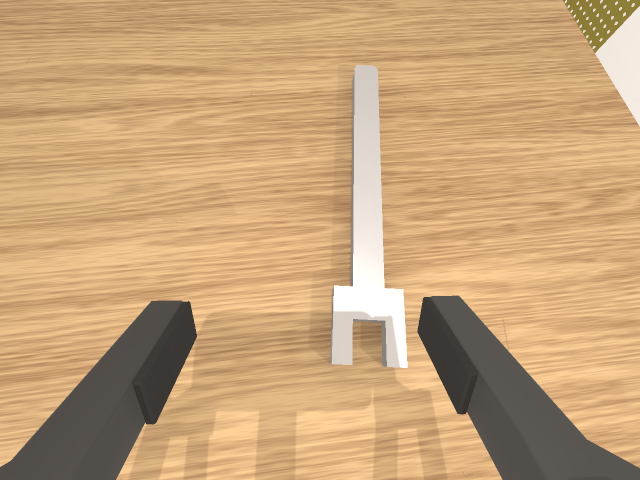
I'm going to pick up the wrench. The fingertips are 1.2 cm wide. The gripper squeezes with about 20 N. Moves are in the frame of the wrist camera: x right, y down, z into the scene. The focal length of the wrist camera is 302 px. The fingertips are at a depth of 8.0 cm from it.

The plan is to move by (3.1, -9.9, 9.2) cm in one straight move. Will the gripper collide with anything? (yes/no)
no

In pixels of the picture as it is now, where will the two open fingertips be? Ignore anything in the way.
(315, 101) and (420, 102)
